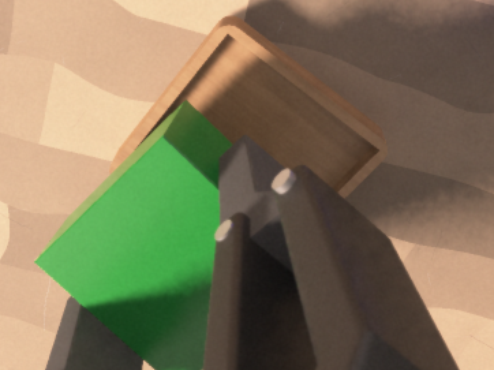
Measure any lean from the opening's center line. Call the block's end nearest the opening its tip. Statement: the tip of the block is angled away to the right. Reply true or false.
true

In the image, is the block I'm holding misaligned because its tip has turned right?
Yes

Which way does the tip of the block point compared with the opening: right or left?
Right

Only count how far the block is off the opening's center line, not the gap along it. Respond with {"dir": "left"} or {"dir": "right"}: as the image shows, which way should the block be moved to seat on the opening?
{"dir": "right"}

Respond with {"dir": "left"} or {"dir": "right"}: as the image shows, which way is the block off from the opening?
{"dir": "left"}

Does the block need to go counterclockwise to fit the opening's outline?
Yes

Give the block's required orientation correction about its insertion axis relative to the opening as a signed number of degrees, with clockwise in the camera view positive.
-5.9°

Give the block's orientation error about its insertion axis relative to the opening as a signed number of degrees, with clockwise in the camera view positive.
5.9°

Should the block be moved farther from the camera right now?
No

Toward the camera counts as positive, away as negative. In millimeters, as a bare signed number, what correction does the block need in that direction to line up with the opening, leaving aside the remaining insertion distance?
16.1

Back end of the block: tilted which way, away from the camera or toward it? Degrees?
Toward the camera, 2.2°

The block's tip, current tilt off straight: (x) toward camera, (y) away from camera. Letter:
y
